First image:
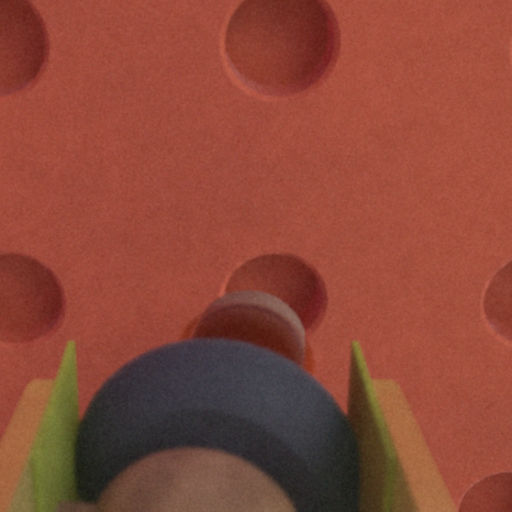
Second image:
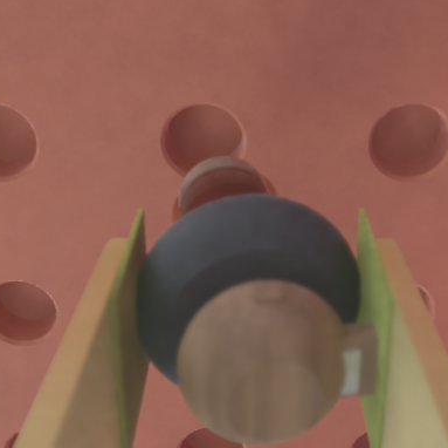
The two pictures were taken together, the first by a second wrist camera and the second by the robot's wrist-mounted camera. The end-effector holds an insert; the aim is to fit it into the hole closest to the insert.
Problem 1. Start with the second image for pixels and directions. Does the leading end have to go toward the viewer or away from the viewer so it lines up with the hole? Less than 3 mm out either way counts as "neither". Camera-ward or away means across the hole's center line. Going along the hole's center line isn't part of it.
neither
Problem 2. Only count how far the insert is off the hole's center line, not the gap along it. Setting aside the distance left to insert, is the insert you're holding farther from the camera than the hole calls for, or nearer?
Farther
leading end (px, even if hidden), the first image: (251, 338)
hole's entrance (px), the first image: (273, 301)
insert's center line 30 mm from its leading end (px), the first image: (218, 466)
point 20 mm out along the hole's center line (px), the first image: (282, 365)
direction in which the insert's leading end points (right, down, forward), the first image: [0.16, -0.33, 0.93]
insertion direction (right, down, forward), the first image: [0.00, -0.34, 0.94]
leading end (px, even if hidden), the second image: (221, 193)
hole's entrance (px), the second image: (203, 142)
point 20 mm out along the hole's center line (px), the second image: (196, 187)
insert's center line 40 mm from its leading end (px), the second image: (259, 343)
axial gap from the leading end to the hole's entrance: 17.1 mm
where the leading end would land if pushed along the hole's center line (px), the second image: (225, 154)
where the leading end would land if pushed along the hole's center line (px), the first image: (246, 286)
